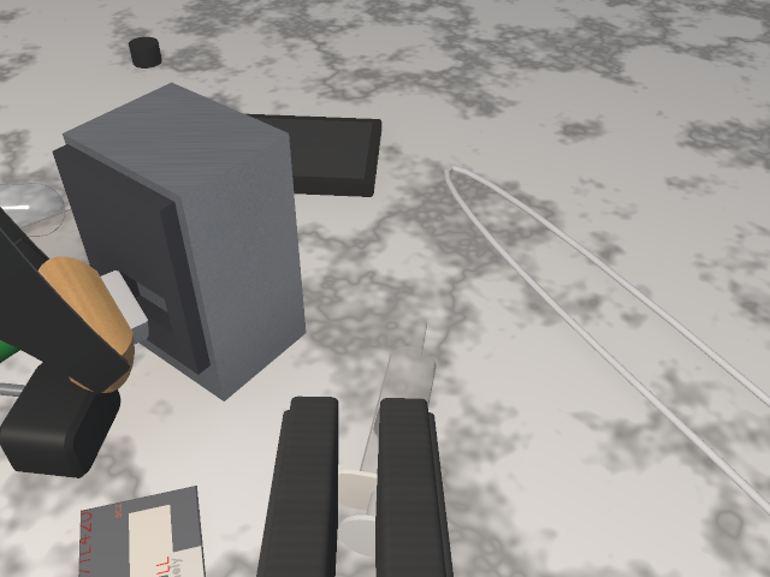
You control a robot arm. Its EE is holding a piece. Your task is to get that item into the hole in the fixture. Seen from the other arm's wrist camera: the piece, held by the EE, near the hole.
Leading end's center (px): [133, 303]
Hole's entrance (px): [145, 301]
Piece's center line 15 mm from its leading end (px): [91, 322]
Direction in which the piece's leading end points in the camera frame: [0.79, -0.41, 0.46]
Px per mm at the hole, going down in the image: 3.0
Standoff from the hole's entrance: 3.2 mm
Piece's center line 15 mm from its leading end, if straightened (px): [97, 328]
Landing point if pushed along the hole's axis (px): [141, 298]
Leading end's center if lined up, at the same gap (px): [137, 306]

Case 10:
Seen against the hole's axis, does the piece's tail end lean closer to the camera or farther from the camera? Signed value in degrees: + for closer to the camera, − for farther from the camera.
-11

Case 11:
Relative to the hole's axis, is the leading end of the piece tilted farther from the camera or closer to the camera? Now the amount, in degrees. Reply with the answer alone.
Closer, 11 degrees

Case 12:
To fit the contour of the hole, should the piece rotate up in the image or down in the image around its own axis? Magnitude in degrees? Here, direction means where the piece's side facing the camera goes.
Up, 24 degrees

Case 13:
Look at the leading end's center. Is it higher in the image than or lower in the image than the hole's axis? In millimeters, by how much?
Higher, 1.5 mm

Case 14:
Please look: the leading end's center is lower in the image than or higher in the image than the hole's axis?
Higher

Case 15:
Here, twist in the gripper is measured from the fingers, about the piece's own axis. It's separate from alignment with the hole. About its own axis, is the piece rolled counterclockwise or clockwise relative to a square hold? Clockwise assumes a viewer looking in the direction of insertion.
Clockwise

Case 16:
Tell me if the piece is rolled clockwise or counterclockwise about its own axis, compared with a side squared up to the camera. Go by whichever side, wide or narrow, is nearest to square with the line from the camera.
Counterclockwise

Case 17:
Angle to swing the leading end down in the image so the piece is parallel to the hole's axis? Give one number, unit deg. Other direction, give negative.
-10

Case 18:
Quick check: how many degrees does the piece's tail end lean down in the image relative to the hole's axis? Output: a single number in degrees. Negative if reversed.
-10
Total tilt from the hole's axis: 15 degrees
